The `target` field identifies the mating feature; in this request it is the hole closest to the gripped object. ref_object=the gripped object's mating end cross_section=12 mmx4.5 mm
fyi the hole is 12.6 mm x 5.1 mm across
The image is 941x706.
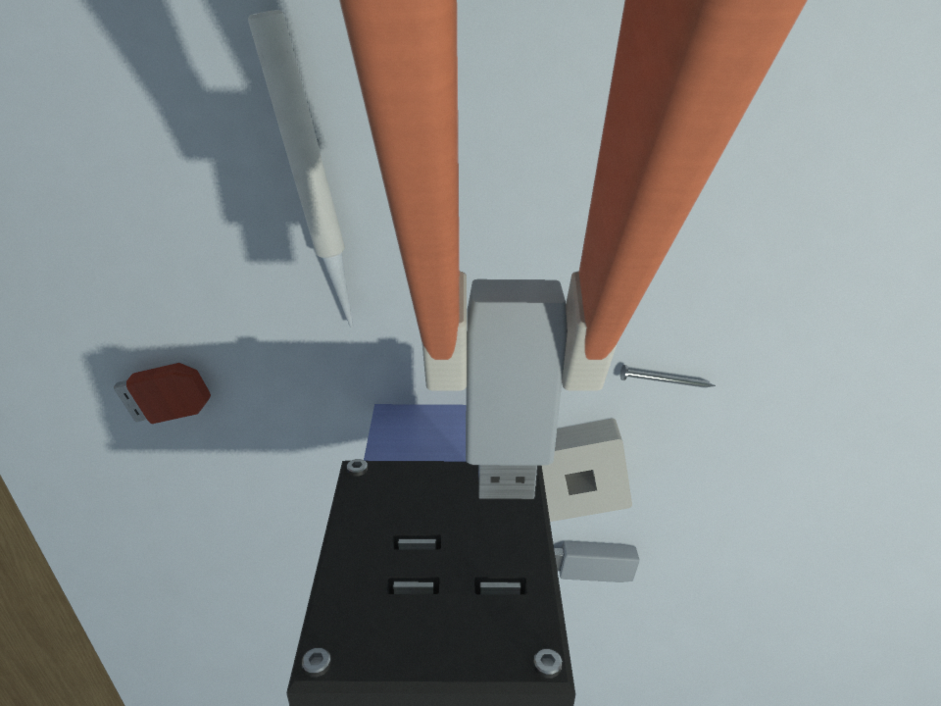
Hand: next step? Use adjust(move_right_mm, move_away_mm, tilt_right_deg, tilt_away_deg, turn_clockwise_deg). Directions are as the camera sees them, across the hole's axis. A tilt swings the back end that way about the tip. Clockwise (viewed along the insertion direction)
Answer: adjust(0.0, -0.3, 0, 0, 0)
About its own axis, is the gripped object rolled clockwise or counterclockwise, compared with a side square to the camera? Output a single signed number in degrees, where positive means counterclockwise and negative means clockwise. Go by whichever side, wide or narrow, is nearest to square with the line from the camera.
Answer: 5
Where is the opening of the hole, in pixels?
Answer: (500, 585)
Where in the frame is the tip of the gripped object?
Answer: (505, 492)
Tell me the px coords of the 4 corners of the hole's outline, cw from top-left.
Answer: (474, 577), (526, 577), (527, 594), (474, 594)
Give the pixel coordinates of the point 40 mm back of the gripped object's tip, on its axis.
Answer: (515, 333)
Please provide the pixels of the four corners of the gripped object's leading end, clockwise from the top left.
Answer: (478, 484), (532, 485), (534, 499), (478, 499)
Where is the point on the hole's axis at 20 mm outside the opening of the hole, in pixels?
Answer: (504, 526)
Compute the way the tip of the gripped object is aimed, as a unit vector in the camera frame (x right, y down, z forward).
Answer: [-0.01, 0.84, 0.54]
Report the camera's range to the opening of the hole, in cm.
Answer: 16.7 cm
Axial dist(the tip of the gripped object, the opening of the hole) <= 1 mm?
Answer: No
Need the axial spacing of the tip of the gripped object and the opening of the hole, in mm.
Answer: 30 mm
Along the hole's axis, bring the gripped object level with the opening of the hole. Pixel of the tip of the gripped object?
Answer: (500, 584)
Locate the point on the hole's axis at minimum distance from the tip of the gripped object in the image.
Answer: (506, 493)
